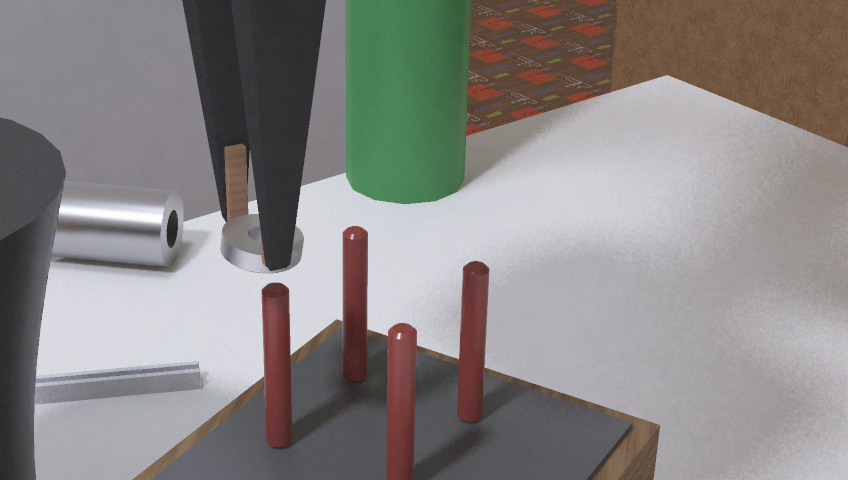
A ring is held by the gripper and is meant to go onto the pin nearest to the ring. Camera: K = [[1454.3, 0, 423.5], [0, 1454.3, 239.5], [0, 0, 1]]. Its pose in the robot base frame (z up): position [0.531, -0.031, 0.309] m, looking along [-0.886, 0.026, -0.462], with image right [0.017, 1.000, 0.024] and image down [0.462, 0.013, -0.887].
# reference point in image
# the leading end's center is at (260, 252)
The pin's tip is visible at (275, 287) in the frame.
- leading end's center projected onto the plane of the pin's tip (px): (262, 289)

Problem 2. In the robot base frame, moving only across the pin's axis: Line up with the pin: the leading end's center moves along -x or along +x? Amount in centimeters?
-x, 0.14 cm

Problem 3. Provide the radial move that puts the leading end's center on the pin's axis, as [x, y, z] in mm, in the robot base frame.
[-1.4, 3.0, 0.0]
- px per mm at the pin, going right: 4.2

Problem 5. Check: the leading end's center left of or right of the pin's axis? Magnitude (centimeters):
left, 0.31 cm

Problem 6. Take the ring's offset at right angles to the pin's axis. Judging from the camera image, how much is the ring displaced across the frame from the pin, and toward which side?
3.1 mm toward the left

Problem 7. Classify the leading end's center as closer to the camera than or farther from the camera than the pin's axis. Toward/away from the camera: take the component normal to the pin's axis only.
closer

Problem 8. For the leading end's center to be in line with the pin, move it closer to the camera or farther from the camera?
farther
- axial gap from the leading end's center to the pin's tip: 1.00 cm

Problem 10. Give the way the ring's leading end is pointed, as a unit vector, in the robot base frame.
[-0.04, -0.14, -0.99]
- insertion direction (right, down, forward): [-0.02, 0.89, 0.46]

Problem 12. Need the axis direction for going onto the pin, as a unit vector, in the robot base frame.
[0.00, 0.00, -1.00]
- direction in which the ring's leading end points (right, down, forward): [-0.16, 0.86, 0.49]

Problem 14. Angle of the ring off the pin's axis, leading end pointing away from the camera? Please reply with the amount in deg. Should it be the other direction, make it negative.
2.9
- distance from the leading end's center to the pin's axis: 0.33 cm
